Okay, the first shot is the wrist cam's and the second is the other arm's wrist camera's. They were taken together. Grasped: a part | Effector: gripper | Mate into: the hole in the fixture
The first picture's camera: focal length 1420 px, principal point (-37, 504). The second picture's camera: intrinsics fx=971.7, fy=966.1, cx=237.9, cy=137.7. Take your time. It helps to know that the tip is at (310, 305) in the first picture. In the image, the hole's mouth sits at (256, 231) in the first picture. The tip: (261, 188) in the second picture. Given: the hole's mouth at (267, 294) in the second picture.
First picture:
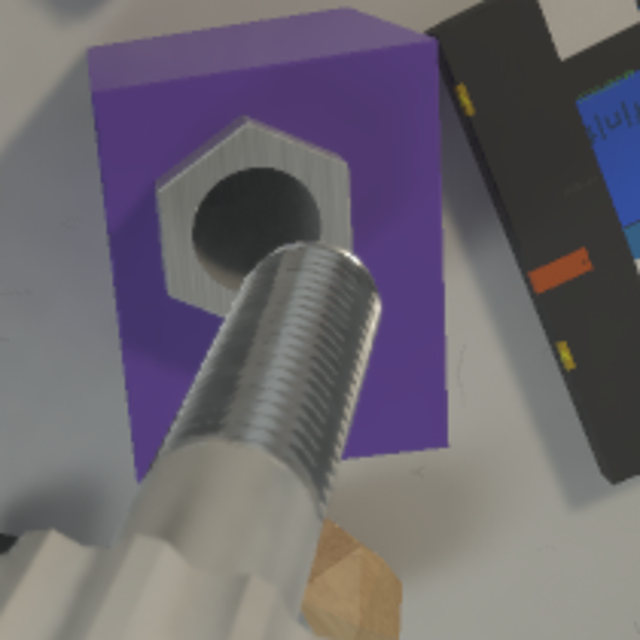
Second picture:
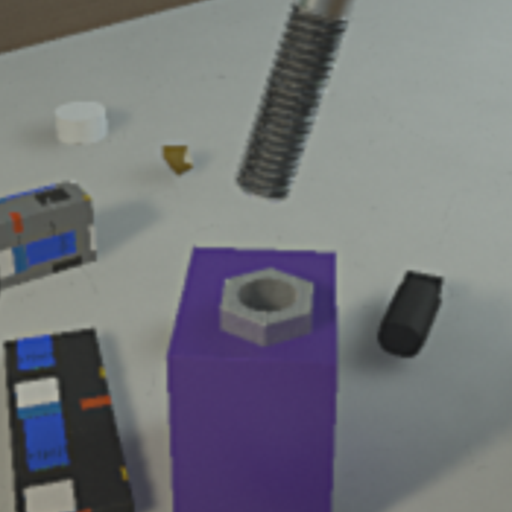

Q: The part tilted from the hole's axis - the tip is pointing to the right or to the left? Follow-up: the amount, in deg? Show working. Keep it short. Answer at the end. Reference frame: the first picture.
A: Tip at (310, 305)
50 mm back along its center line: (249, 460)
If it were straight, that would be at (380, 422)
The difference has a component of 123.4 px to the left
At about 9.07 px/mm, that's 123.4 / 9.07 = 13.6 mm
Its back end leans asin(13.6 / 50) = 16° that way, so its tip points to the right
Final answer: right, 16°

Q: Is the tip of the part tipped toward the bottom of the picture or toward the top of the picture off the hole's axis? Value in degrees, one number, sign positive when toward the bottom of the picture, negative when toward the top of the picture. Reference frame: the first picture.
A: -6

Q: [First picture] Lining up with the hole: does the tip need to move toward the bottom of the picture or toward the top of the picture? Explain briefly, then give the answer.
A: Tip at (310, 305), hole at (256, 231)
Gap along the axis ≈ 40.9 mm
Pushed straight in, it lands at (272, 242)
Its miss has a component of 11.1 px toward the bottom of the picture
Scale that way ≈ 5.92 px/mm
Offset = 11.1 / 5.92 = 1.9 mm
Final answer: up
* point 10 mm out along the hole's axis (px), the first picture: (263, 244)
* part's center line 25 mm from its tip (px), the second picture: (283, 122)
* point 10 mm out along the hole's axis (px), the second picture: (267, 270)
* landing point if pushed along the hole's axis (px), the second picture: (260, 290)

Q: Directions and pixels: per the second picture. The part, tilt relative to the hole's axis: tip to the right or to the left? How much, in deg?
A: left, 17°

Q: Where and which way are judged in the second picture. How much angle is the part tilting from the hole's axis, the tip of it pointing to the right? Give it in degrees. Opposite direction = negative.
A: -17
